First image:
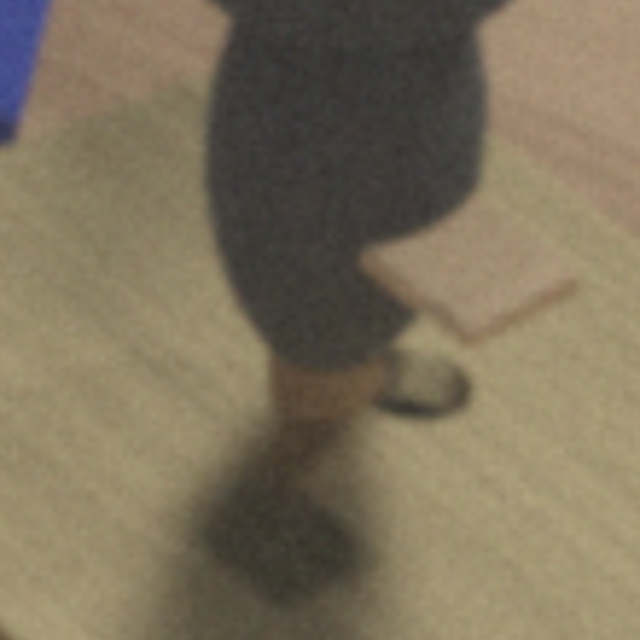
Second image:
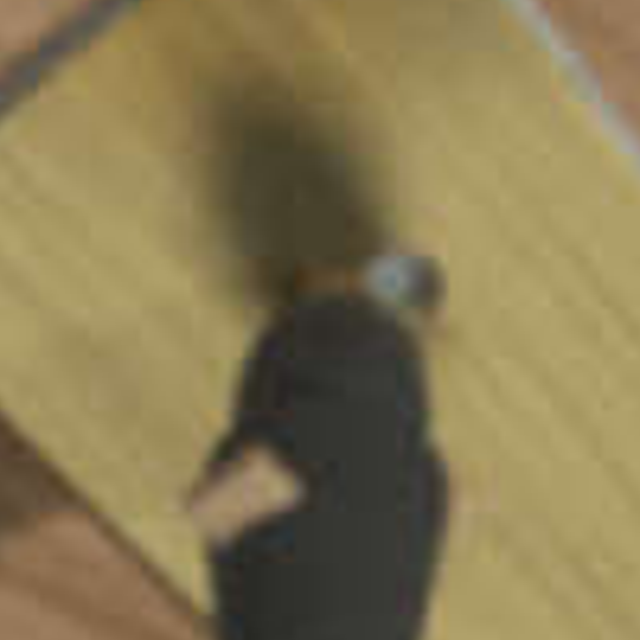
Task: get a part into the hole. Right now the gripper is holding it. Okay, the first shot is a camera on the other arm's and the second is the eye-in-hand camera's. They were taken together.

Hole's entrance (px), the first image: (413, 385)
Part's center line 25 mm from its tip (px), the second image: (329, 441)
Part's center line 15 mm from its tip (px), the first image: (338, 206)
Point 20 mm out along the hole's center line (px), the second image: (420, 378)
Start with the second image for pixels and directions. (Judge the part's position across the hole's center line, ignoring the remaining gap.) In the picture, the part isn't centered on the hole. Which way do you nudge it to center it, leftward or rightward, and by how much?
Rightward, 6.6 mm
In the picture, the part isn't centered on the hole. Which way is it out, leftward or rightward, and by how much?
Leftward, 6.6 mm
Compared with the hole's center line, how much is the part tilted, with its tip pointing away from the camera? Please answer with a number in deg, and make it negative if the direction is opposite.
-4
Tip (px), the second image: (338, 307)
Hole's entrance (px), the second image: (402, 288)
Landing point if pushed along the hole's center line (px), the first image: (322, 393)
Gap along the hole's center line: 0.6 mm
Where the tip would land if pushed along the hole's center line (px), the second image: (337, 304)
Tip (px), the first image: (323, 386)
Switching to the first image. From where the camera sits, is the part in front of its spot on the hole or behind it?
in front
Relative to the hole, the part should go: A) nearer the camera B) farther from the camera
B
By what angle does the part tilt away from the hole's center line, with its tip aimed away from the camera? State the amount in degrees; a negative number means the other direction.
+5
